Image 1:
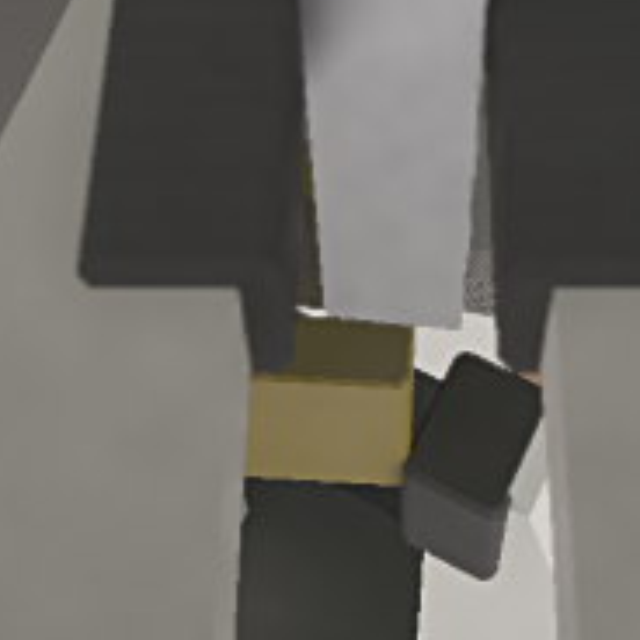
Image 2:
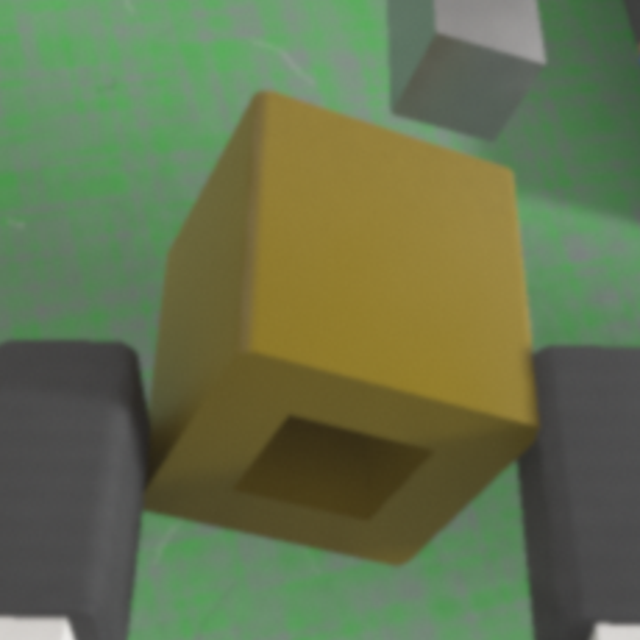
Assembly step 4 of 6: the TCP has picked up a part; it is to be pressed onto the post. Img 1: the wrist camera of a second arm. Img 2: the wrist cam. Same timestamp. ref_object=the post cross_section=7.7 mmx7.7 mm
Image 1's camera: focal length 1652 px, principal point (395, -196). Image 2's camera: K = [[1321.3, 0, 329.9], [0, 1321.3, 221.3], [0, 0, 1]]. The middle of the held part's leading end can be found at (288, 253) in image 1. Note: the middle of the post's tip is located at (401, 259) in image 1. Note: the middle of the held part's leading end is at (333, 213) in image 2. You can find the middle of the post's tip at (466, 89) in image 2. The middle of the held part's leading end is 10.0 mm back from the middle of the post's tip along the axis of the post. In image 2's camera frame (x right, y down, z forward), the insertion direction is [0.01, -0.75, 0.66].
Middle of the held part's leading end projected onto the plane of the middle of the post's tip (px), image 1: (280, 179)
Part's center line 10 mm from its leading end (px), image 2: (332, 344)
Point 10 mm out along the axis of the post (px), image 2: (476, 201)
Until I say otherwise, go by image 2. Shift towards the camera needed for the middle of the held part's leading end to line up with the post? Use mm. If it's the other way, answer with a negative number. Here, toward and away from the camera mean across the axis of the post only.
0.6
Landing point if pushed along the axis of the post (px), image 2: (334, 102)
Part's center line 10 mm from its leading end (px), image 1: (295, 316)
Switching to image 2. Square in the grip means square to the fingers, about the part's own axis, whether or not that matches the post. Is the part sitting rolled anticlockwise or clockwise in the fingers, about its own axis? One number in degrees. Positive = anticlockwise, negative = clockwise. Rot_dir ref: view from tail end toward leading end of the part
-24
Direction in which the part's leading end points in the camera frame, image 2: [0.01, -0.75, 0.66]
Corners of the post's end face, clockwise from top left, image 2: (436, 32), (545, 64), (494, 142), (390, 114)
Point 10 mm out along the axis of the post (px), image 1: (400, 328)
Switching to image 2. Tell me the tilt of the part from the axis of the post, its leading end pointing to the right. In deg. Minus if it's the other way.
0
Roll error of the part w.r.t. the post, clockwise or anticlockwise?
Clockwise
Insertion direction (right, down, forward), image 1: [0.00, -0.65, -0.76]
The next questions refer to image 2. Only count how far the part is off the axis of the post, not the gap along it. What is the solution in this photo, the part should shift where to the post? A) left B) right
B
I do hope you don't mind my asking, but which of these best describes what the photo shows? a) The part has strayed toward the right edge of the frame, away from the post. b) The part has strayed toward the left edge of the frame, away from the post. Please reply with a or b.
b
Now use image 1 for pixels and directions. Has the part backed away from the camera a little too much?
Yes
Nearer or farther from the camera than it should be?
farther
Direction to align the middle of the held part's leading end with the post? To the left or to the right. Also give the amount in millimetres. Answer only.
6.8 mm right
